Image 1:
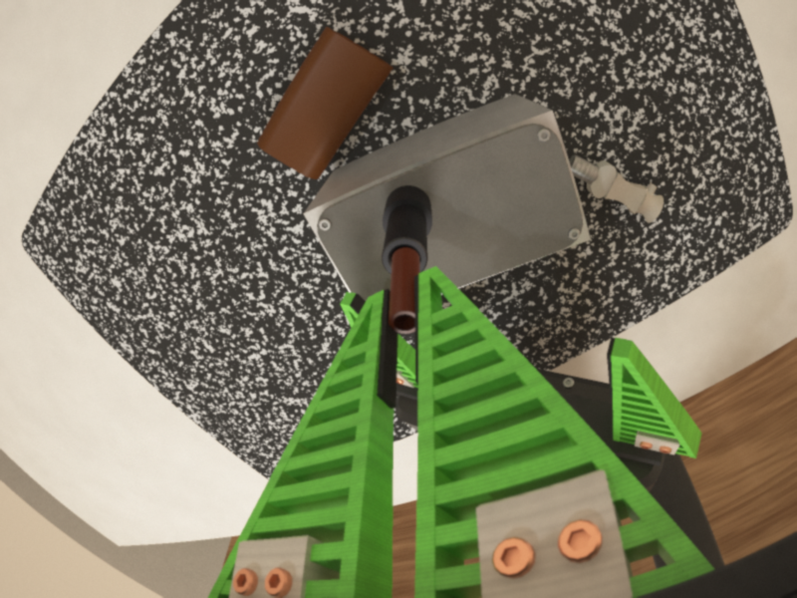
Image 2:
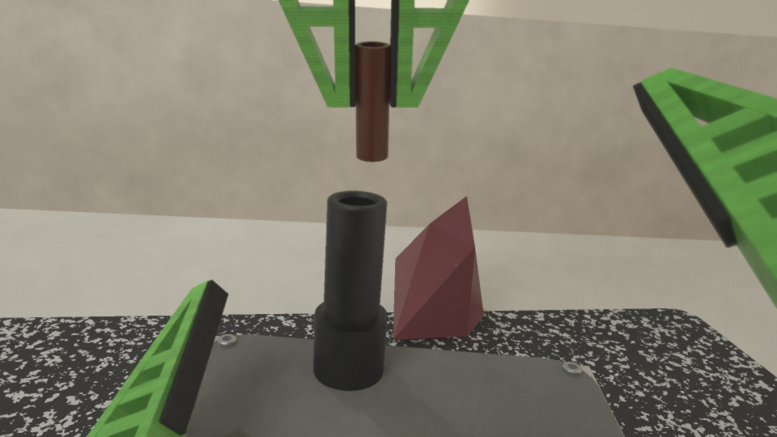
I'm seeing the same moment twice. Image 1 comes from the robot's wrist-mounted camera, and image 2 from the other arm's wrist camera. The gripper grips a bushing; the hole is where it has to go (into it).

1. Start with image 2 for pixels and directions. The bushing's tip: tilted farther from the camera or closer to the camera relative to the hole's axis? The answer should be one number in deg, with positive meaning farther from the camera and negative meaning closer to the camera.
8
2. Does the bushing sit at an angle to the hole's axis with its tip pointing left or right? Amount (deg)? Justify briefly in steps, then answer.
Tip at (372, 155)
20 mm back along its center line: (372, 64)
If it were straight, that would be at (377, 62)
The difference has a component of 4.8 px left
At about 4.82 px/mm, that's 4.8 / 4.82 = 1.0 mm
Its rear end leans asin(1.0 / 20) = 3° that way, so its tip points right
Answer: right, 3°
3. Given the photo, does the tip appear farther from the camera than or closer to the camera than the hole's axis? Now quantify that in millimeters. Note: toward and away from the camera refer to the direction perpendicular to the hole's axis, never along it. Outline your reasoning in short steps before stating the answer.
Image 2: tip at (372, 155), hole at (357, 199)
Image 1: tip at (405, 259), hole at (404, 259)
Let g be the gap along the axis, d the offset away from image 2's camera, and s the offset to the right in image 2
s ≈ 2.7 mm
In image 2 it looks 9.7 mm out along the axis: 0.95 g + 0.31 d = 9.7
In image 1 it looks -0.1 mm out along the axis: 0.45 g - 0.76 d - 0.47 s = -0.1
Solving: g = 9.0 mm, d = 3.8 mm
Answer: farther, 3.8 mm
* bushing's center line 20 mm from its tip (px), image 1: (405, 310)
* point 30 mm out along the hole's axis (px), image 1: (400, 318)
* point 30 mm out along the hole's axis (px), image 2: (364, 58)
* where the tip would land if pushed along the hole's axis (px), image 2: (369, 194)
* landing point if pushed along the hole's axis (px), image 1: (406, 244)
